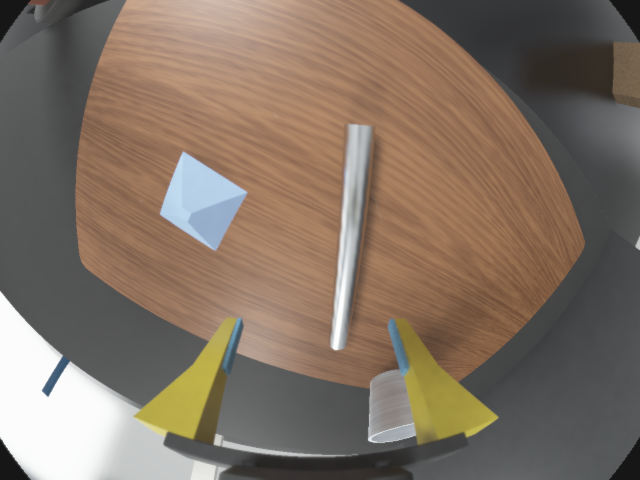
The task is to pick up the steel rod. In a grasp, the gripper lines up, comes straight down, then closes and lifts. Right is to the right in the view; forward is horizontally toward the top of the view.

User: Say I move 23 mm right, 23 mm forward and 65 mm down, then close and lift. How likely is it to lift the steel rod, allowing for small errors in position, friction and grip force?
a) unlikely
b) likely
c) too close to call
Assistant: b
